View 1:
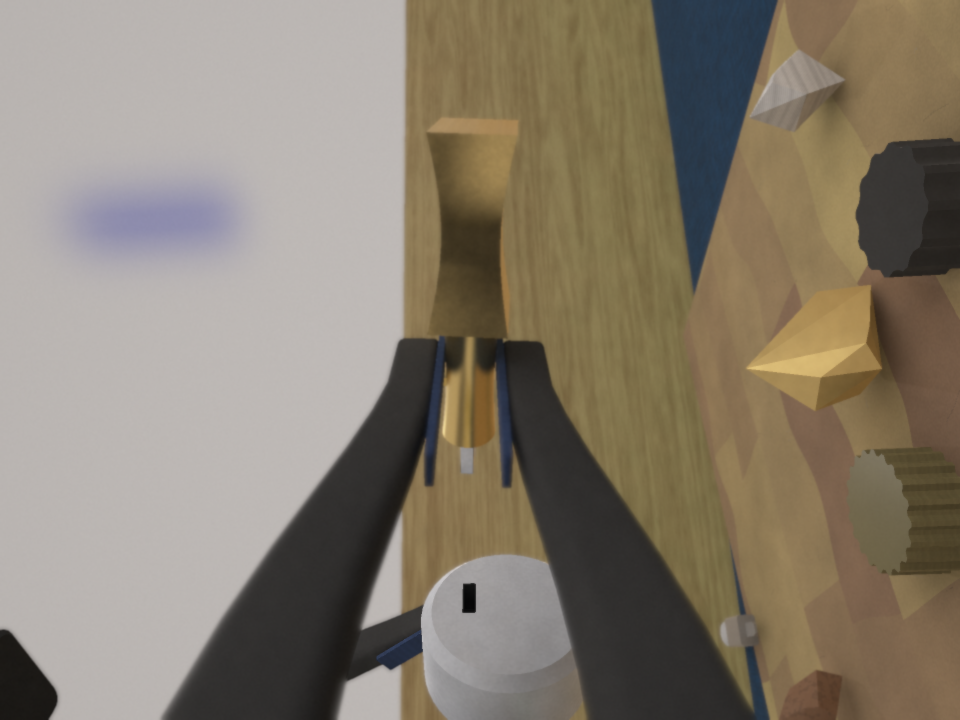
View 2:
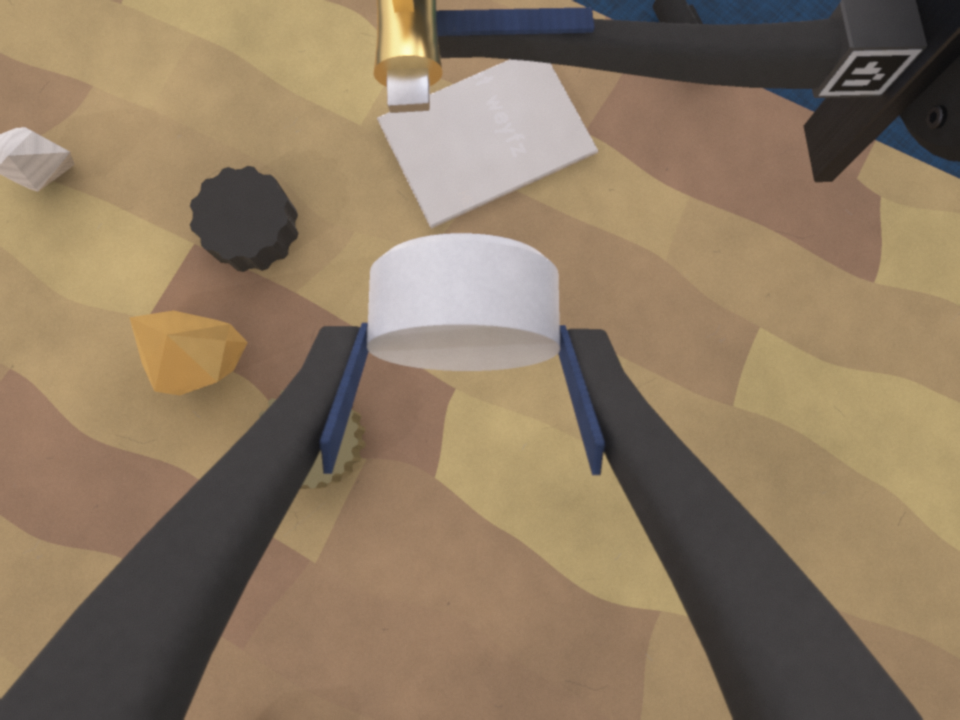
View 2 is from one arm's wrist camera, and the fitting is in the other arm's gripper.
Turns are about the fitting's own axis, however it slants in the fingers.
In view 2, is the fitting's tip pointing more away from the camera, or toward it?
Toward
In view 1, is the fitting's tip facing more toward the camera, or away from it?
Away
